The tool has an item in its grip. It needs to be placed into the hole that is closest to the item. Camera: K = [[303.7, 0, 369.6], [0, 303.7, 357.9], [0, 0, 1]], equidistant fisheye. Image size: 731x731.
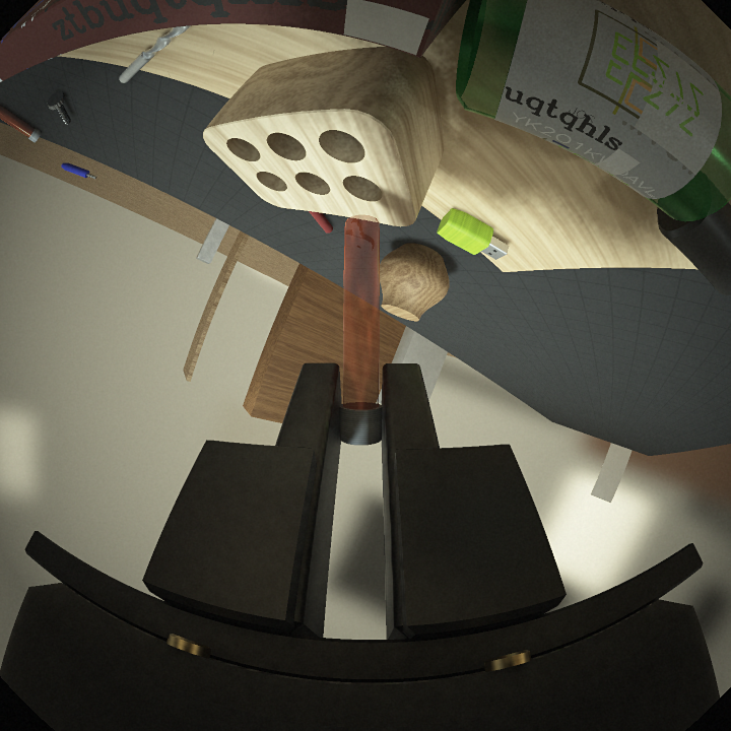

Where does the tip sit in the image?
x=362, y=221
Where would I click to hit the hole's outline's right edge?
x=381, y=197
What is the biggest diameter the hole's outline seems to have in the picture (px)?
42 px
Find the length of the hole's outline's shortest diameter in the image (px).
21 px
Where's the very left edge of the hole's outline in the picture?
x=343, y=180
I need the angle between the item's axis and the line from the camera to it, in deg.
67 degrees
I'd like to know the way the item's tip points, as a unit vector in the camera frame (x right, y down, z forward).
[0.01, -1.00, -0.04]
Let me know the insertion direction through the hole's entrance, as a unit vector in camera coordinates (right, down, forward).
[0.37, -0.93, 0.04]
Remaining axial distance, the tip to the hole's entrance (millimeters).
11 mm
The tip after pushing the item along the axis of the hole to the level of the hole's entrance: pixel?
x=376, y=191
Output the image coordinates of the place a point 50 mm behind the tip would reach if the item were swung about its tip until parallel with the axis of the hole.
x=290, y=389
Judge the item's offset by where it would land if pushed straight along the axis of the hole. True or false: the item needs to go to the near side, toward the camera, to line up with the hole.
False
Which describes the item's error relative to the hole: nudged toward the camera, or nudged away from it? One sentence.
It's nudged toward the camera.
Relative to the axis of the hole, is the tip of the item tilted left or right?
left
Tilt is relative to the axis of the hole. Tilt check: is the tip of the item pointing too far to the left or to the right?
left
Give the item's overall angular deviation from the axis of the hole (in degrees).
22 degrees
